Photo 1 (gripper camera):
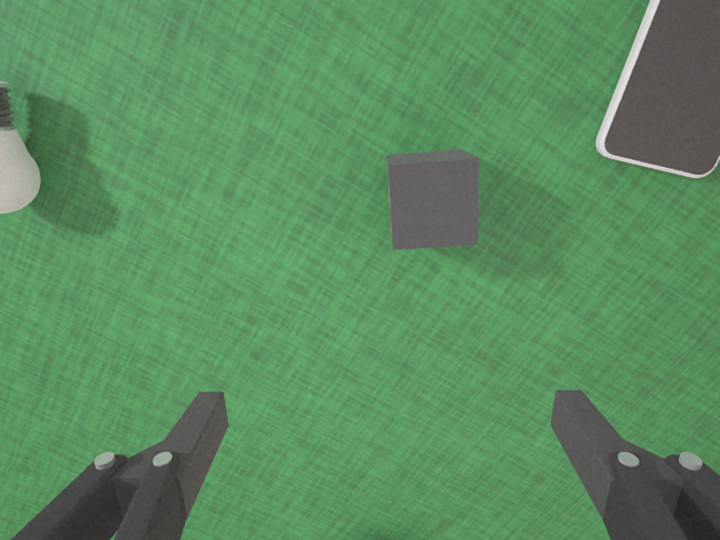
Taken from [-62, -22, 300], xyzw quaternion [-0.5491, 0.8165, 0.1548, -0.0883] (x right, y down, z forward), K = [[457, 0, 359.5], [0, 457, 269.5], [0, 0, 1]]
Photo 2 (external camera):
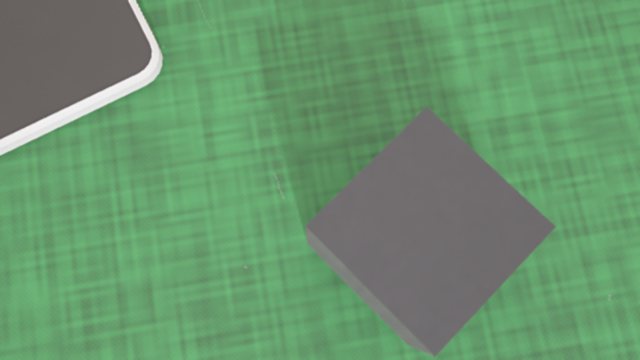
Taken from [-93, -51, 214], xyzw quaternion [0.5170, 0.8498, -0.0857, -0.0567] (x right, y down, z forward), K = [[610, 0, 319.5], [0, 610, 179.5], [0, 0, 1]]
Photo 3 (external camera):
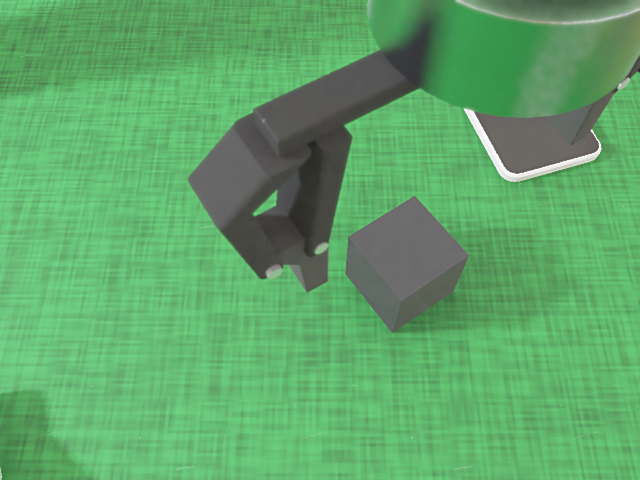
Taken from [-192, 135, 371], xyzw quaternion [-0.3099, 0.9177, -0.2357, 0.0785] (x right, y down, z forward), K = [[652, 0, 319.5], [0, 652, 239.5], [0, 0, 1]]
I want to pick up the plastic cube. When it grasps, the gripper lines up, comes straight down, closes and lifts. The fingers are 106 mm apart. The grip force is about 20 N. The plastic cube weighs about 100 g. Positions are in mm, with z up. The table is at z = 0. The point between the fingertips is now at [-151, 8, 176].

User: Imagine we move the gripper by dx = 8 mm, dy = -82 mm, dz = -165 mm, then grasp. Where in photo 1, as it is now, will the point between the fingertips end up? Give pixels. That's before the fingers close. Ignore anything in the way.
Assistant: [496, 194]

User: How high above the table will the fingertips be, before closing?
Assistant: 12 mm

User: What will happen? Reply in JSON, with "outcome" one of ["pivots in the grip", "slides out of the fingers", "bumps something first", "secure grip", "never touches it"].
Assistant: {"outcome": "bumps something first"}
